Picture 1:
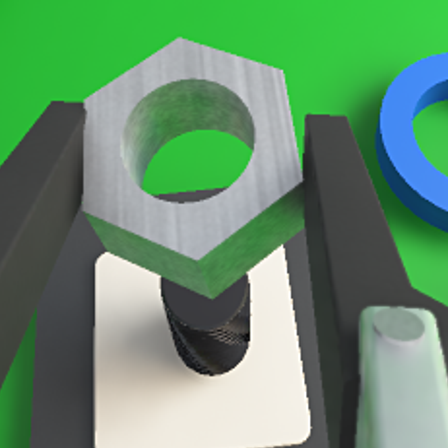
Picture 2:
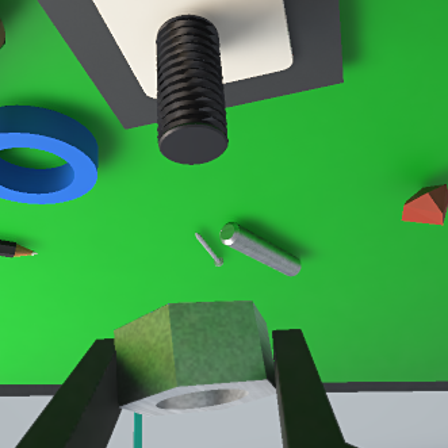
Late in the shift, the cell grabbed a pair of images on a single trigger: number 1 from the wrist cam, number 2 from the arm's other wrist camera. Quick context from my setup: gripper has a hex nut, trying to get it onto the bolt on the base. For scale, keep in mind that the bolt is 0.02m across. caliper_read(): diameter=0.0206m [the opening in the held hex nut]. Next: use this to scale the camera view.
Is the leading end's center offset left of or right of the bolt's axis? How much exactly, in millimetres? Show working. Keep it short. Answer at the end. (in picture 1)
Leading end at [202, 185], bolt at [204, 281]
Gap along the axis ≈ 50.5 mm
Pushed straight on, it lands at [214, 285]
Its miss has a component of 9.5 px right
Scale that way ≈ 4.62 px/mm
Offset = 9.5 / 4.62 = 2.1 mm
Answer: Right, 2.1 mm
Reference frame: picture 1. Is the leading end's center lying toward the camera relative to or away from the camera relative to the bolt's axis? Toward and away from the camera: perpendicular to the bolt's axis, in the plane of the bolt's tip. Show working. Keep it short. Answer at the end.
Picture 1: leading end at [202, 185], bolt at [204, 281]
Picture 2: leading end at [193, 325], bolt at [193, 146]
Let g be the gap along the axis, d the offset away from picture 1's camera, and s the offset to the right in picture 1
s ≈ 2.1 mm
In picture 1 it looks 14.8 mm out along the axis: 0.31 g + 0.95 d - 0.02 s = 14.8
In picture 2 it looks 41.4 mm out along the axis: 0.82 g + 0.54 d + 0.17 s = 41.4
Solving: g = 50.6 mm, d = -0.9 mm
Answer: Toward
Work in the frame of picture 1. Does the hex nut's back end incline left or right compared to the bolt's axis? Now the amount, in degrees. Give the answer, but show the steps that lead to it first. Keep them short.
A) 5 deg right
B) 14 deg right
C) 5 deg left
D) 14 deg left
Leading end at [202, 185]
10 mm back along its center line: [193, 158]
If it were straight, that would be at [198, 158]
The difference has a component of 5.1 px left
At about 6.34 px/mm, that's 5.1 / 6.34 = 0.8 mm
Its back end leans asin(0.8 / 10) = 5° that way, so its leading end points right
Answer: C
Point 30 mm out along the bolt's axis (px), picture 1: [196, 228]
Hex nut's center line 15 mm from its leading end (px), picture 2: [201, 390]
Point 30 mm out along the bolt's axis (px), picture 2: [198, 245]
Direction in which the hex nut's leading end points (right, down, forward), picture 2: [-0.13, -0.88, 0.45]
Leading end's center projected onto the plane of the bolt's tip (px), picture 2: [184, 146]
